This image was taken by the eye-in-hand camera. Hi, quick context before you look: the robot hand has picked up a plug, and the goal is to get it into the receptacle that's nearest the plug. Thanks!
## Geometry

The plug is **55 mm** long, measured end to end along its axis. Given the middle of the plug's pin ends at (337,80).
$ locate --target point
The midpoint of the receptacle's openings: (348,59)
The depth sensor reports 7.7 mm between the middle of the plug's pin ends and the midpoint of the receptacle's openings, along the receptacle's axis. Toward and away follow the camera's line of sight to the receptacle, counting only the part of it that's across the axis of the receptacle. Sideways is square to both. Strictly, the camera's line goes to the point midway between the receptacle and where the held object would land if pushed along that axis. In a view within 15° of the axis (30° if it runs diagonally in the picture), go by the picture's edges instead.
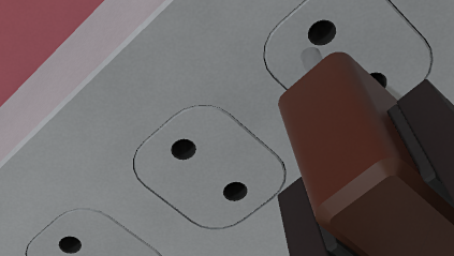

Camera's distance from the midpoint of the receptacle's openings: 19.0 cm
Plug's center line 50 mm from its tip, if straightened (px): (402,223)
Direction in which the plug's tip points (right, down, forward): [0.00, -0.61, 0.79]
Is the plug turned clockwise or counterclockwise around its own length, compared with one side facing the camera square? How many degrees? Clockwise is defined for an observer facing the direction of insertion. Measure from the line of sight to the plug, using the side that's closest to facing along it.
Counterclockwise, 18.2 deg
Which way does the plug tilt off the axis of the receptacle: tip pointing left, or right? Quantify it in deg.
Left, 0.5 deg
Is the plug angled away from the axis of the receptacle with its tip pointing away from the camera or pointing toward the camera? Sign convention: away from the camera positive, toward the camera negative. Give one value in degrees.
-0.9
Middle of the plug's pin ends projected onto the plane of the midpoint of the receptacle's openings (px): (330,64)
